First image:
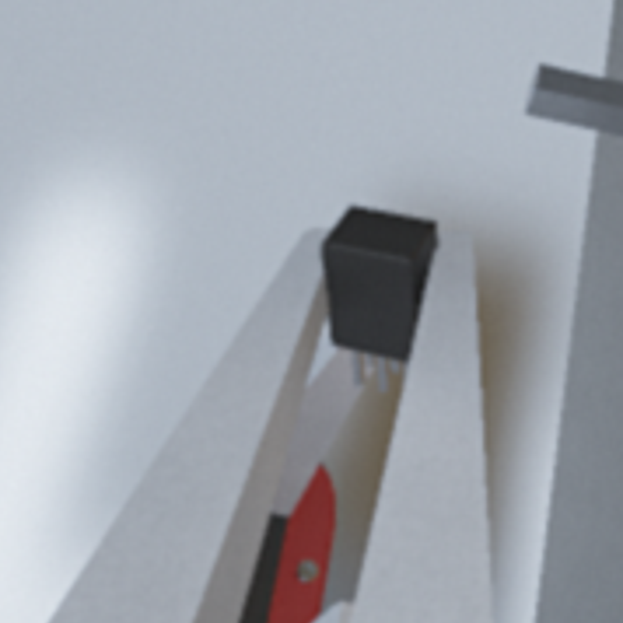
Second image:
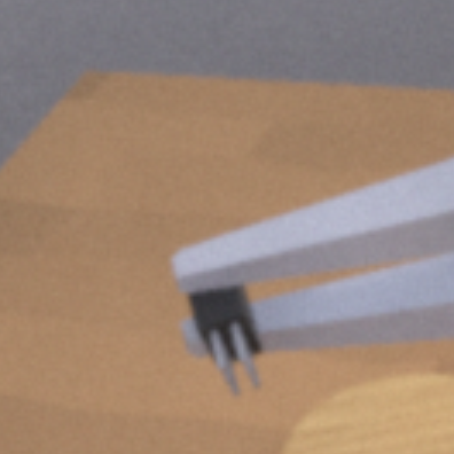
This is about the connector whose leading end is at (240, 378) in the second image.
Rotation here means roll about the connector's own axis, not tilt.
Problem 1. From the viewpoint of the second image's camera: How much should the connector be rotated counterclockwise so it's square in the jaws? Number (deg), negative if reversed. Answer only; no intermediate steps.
-14
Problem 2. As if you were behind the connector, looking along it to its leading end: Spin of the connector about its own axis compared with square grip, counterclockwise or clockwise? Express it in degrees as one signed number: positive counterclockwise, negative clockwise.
-14
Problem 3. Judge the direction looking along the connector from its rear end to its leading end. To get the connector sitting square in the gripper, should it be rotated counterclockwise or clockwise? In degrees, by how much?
Counterclockwise, 14 degrees
